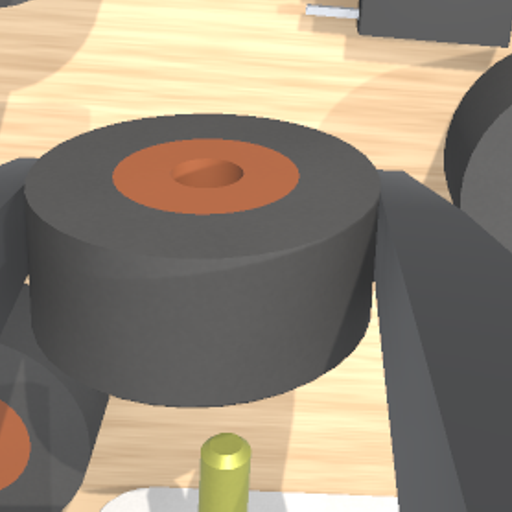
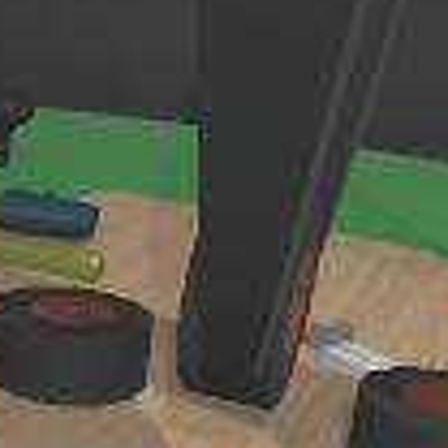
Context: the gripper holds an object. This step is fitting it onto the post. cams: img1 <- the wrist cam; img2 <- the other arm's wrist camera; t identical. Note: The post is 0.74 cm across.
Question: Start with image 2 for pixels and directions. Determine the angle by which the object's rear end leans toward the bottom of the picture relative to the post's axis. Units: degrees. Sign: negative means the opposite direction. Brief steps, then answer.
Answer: Leading end at [208, 285]
10 mm back along its center line: [253, 295]
If it were straight, that would be at [253, 295]
The difference has a component of 0.6 px toward the bottom of the picture
At about 4.73 px/mm, that's 0.6 / 4.73 = 0.1 mm
Its rear end leans asin(0.1 / 10) = 1° that way, so its leading end points toward the top of the picture
Answer: 1
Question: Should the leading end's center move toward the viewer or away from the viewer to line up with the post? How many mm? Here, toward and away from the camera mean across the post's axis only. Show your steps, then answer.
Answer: Image 2: leading end at [208, 285], post at [101, 268]
Image 1: leading end at [205, 303], post at [226, 443]
Let g be the gap along the axis, d the offset away from image 2's camera, and s the offset downward in image 2
s ≈ -0.9 mm
In image 2 it looks 23.2 mm out along the axis: 0.94 g + 0.35 d = 23.2
In image 1 it looks -3.8 mm across the axis (right is positive): -0.95 d + 0.32 s = -3.8
Solving: g = 23.3 mm, d = 3.7 mm
Answer: 3.7 mm toward
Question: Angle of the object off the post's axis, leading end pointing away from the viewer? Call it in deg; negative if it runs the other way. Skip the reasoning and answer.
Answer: -2
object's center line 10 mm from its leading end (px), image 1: [206, 238]
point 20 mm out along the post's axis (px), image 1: [232, 326]
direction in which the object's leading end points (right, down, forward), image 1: [-0.05, 0.95, 0.29]
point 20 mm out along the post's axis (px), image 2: [188, 286]
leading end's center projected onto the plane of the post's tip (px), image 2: [108, 264]
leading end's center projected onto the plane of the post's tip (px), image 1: [200, 442]
